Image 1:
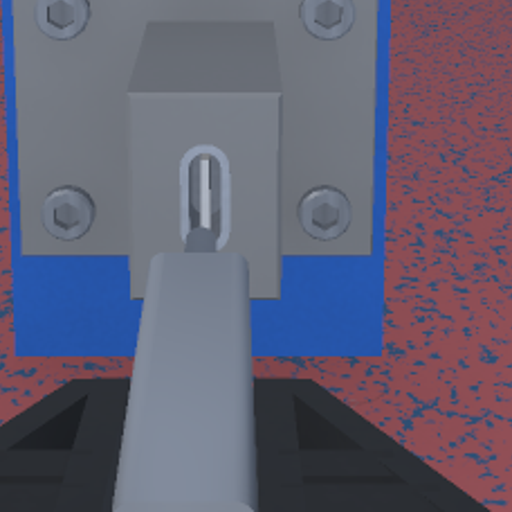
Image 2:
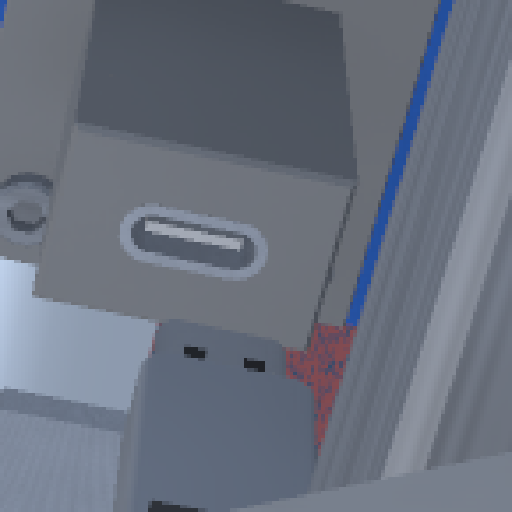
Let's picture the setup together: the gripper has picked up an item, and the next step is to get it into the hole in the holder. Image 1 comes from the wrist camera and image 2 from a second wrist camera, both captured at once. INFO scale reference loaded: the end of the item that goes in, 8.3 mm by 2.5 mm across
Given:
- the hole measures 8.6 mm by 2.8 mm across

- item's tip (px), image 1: (201, 274)
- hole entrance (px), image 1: (205, 199)
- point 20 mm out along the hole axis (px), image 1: (198, 304)
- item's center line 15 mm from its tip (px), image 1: (196, 368)
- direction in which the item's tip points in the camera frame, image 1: [-0.01, -0.18, 0.98]
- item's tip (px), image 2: (221, 344)
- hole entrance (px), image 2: (193, 242)
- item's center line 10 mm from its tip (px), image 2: (216, 447)
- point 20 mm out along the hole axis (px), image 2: (184, 433)
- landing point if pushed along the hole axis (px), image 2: (223, 249)
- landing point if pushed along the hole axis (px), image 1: (204, 221)
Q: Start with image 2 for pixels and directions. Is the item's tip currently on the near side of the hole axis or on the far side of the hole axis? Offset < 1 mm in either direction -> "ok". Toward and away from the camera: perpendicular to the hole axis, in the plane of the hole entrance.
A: ok
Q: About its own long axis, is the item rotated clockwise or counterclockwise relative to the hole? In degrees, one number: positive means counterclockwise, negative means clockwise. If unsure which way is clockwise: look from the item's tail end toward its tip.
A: 0
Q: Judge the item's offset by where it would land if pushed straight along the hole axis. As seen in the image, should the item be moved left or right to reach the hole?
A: Left
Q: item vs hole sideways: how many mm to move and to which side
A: 2.0 mm, left
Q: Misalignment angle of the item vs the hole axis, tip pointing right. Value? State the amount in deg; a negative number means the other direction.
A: +1
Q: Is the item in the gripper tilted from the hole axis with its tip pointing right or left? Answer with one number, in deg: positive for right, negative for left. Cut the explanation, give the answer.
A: +1
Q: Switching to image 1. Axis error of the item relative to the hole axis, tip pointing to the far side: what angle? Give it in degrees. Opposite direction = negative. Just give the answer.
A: +1
